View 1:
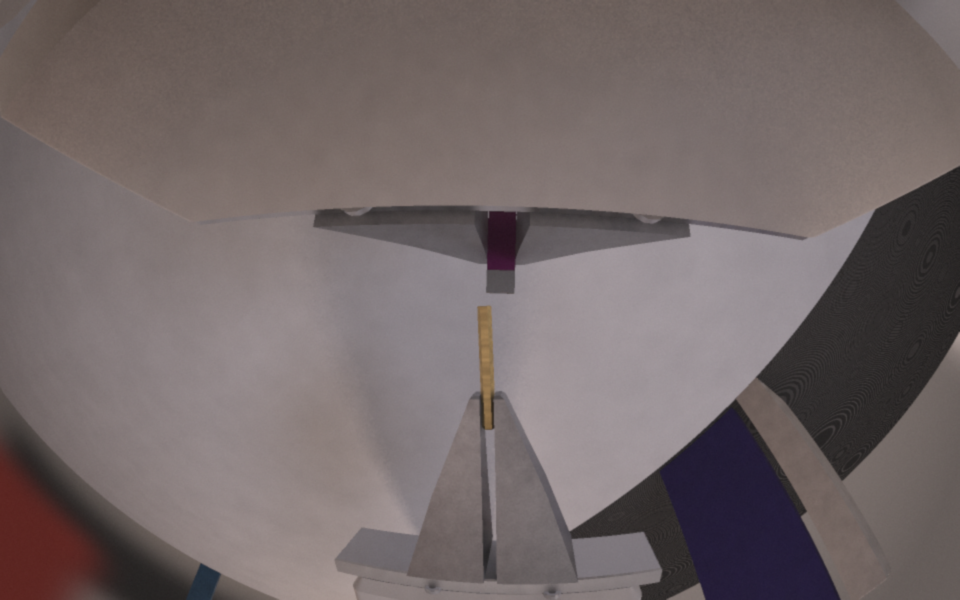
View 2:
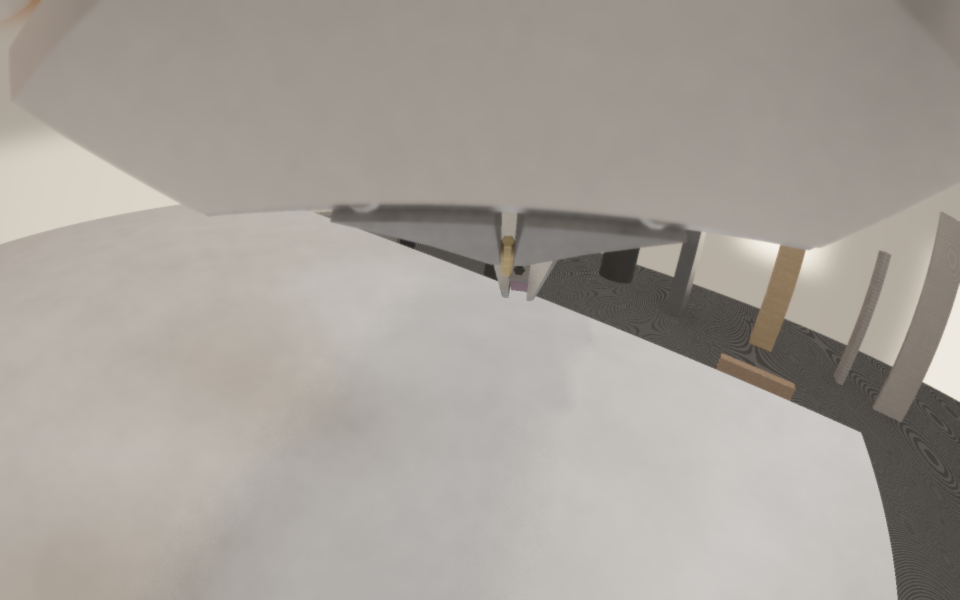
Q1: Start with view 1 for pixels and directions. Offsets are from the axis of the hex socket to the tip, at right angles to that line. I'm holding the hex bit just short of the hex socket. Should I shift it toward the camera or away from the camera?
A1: I should shift it toward the camera.

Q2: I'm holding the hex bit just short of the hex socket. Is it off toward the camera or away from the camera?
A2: It's off away from the camera.

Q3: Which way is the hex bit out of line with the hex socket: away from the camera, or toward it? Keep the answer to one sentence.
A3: It is out of line away from the camera.

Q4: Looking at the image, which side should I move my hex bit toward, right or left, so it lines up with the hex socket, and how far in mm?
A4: Right, 4 mm

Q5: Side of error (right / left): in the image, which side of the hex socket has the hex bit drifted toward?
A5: Left

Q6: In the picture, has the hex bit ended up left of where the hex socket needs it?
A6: Yes

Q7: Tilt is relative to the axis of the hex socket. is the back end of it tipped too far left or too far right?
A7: right

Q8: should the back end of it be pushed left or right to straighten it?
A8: left

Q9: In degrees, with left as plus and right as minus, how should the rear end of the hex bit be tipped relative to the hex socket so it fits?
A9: +4°
